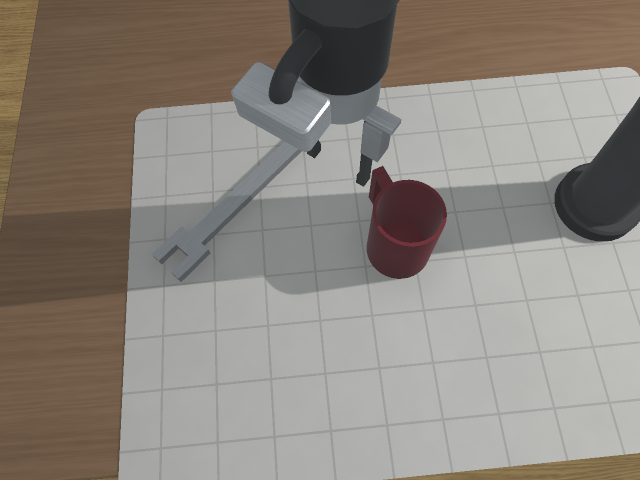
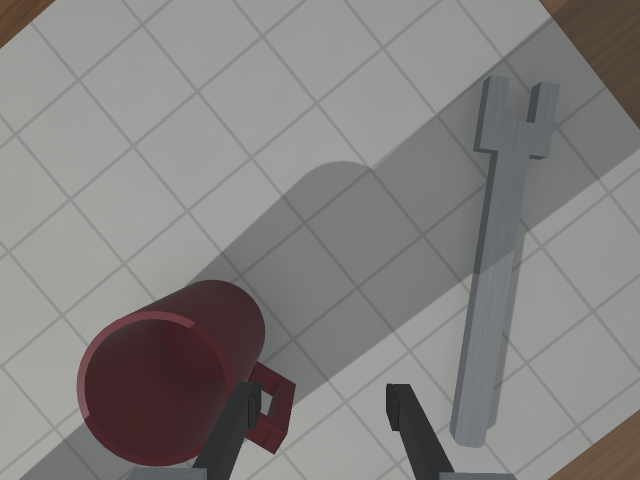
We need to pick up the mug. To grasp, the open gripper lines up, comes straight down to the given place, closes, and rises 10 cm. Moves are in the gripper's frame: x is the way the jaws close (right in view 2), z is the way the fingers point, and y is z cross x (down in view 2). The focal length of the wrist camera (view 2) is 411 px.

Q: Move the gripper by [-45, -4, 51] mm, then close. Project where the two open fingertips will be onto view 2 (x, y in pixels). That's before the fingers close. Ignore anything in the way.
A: [185, 341] and [277, 342]

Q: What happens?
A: It's held firmly, and lifts cleanly.
